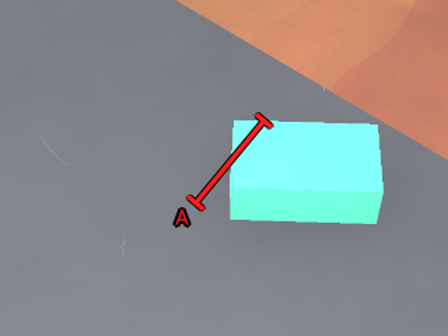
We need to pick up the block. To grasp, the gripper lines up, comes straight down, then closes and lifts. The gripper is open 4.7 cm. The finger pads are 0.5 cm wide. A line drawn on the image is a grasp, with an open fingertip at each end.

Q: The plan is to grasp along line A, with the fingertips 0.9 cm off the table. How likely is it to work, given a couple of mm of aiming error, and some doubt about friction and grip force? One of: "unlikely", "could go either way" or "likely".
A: unlikely
